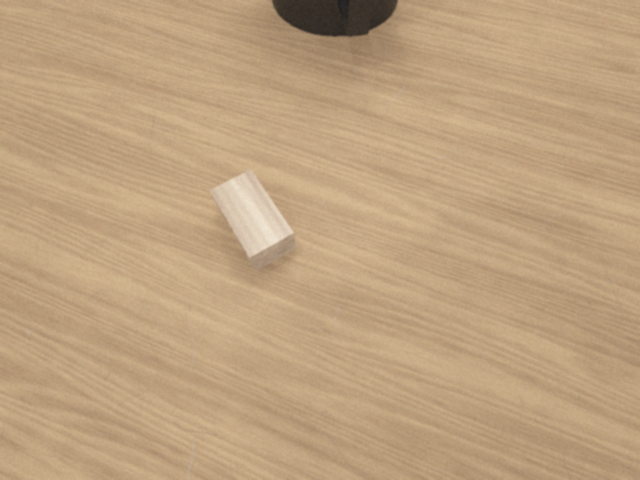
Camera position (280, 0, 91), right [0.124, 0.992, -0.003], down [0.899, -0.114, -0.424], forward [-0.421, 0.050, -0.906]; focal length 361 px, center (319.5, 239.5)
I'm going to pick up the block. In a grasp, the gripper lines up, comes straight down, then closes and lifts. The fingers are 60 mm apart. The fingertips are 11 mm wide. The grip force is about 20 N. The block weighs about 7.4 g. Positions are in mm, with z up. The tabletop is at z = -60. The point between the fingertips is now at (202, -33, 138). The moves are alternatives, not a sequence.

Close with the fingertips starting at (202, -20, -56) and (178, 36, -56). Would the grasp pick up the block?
No.

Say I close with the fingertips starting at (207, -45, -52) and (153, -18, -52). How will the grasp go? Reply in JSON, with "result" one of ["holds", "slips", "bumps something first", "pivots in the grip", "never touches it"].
{"result": "slips"}

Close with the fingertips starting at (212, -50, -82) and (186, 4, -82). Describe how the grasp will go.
A finger hits the table on the way in.
